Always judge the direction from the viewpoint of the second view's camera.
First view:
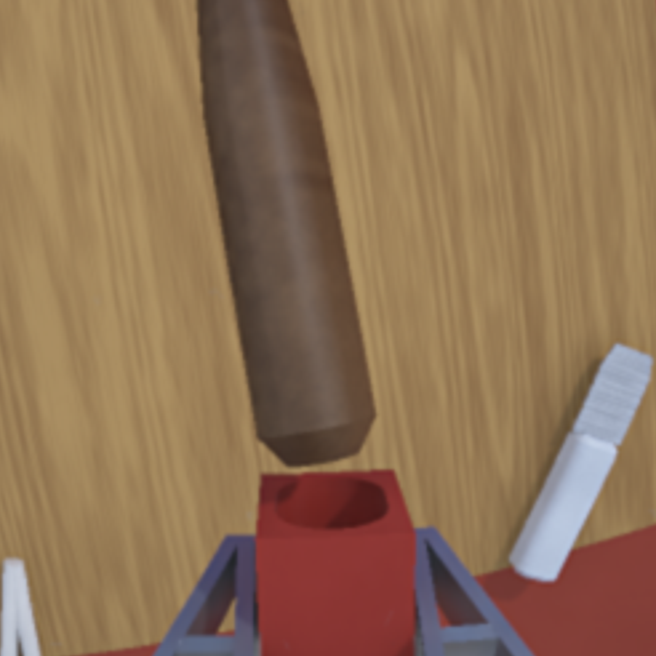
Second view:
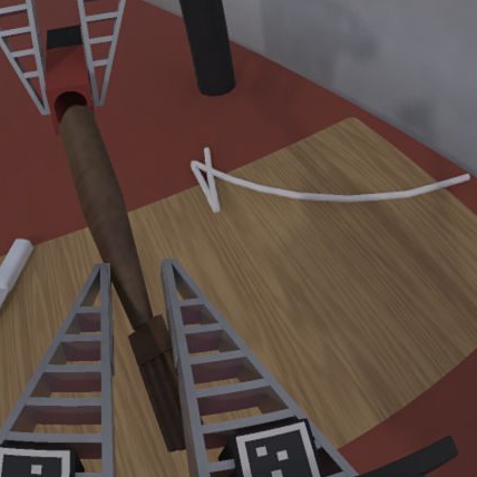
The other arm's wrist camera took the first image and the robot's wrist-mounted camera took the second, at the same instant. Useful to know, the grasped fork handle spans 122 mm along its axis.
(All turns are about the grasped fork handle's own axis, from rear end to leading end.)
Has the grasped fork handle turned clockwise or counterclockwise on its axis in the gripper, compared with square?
Clockwise
